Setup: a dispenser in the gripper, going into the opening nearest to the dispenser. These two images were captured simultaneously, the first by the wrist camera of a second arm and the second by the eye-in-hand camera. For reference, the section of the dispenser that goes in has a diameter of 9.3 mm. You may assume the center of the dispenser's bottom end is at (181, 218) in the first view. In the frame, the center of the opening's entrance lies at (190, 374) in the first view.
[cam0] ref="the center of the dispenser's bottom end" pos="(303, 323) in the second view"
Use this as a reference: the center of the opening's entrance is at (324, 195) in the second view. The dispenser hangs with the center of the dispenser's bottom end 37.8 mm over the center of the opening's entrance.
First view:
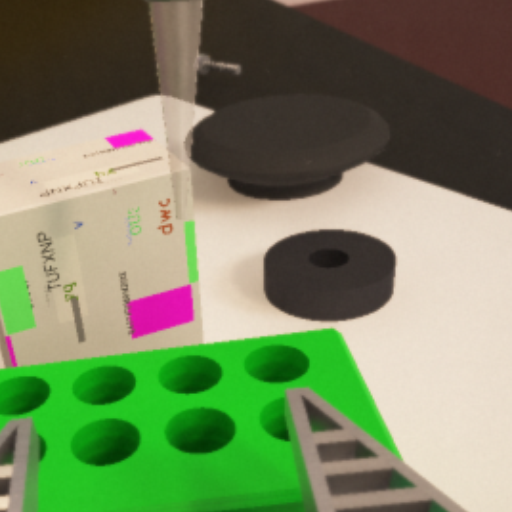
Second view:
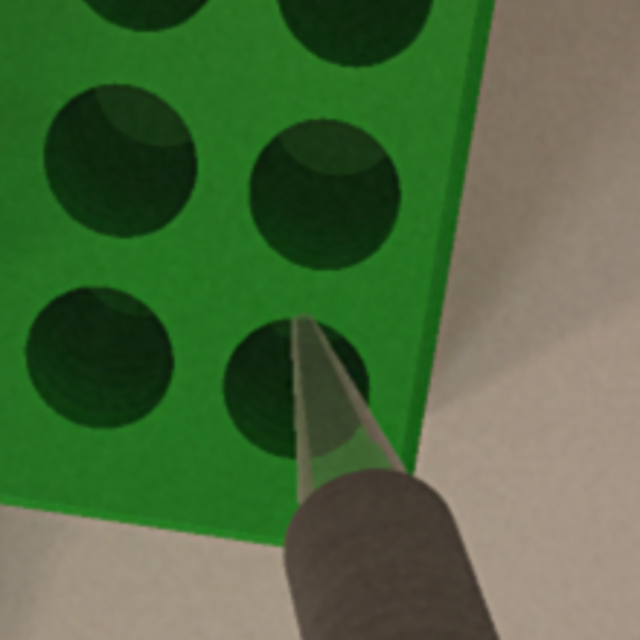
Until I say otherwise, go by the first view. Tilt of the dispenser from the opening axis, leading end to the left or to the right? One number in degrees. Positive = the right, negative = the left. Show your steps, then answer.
Leading end at (181, 218)
30 mm back along its center line: (176, 52)
If it were straight, that would be at (166, 58)
The difference has a component of 11.0 px to the right
At about 5.73 px/mm, that's 11.0 / 5.73 = 1.9 mm
Its back end leans asin(1.9 / 30) = 4° that way, so its leading end points to the left
Answer: -4

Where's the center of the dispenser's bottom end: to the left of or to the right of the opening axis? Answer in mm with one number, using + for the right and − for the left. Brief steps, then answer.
Leading end at (181, 218), opening at (190, 374)
Gap along the axis ≈ 37.8 mm
Pushed straight in, it lands at (194, 373)
Its miss has a component of 4.8 px to the right
Scale that way ≈ 4.49 px/mm
Offset = 4.8 / 4.49 = 1.1 mm
Answer: +1.1

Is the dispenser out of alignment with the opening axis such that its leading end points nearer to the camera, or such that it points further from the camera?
Nearer
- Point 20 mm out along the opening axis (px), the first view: (182, 297)
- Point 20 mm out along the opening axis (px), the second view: (316, 252)
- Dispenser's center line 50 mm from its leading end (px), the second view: (394, 626)
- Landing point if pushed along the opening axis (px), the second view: (321, 206)
